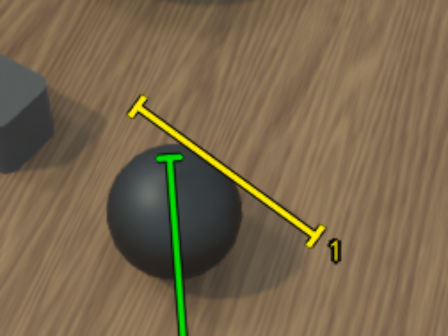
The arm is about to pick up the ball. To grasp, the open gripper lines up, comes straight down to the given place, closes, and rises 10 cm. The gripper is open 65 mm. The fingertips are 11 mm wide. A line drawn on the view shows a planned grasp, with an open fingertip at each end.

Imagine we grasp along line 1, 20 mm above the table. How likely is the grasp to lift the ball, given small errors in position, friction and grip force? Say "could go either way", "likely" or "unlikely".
unlikely
